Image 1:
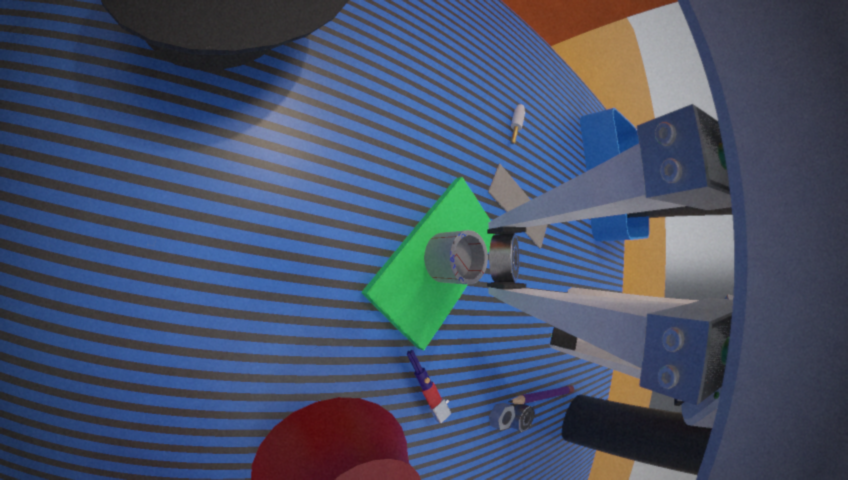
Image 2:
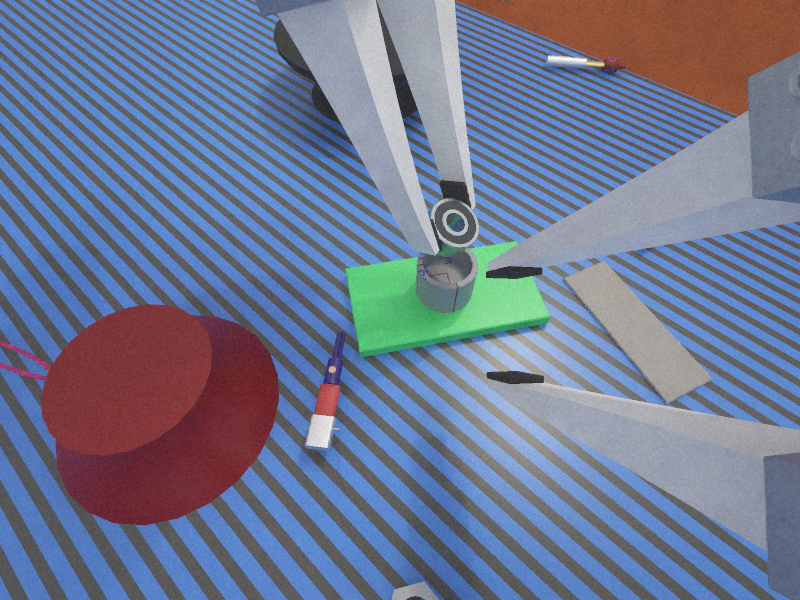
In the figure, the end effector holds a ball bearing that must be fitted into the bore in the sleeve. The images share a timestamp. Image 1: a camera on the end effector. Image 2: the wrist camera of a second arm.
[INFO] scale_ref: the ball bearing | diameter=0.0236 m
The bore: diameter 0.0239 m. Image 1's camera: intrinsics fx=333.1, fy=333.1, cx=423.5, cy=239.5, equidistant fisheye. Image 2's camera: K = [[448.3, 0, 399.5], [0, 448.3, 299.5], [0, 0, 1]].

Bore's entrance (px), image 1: (470, 257)
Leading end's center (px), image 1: (495, 258)
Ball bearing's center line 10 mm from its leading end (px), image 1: (514, 257)
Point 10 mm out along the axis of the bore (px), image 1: (484, 257)
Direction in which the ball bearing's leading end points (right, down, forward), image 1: [-0.90, 0.03, 0.43]
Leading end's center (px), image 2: (444, 232)
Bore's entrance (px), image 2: (447, 263)
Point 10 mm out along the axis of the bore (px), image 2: (449, 249)
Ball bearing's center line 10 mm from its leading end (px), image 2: (455, 222)
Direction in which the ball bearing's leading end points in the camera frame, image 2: [-0.36, 0.29, 0.89]
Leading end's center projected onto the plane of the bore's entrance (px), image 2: (441, 260)
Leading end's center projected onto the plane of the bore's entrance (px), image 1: (466, 258)

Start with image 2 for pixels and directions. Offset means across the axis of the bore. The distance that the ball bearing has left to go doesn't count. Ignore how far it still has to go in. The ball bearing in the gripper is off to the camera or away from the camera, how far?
Away from the camera, 1.1 mm.

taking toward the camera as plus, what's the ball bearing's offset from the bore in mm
-1.1 mm

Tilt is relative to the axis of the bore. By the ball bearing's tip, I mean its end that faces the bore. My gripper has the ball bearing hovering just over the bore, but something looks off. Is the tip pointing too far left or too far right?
Too far left.

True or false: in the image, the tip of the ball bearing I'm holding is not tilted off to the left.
False

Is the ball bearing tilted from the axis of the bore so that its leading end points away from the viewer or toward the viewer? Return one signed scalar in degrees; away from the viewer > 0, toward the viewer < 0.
11

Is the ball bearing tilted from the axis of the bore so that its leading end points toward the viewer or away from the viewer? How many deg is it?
Away, 11 degrees

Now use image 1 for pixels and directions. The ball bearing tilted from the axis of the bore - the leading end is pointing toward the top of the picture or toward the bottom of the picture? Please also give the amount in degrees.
0 degrees

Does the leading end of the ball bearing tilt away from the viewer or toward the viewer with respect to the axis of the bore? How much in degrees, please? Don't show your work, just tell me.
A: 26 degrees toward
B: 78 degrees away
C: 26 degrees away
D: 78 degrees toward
A
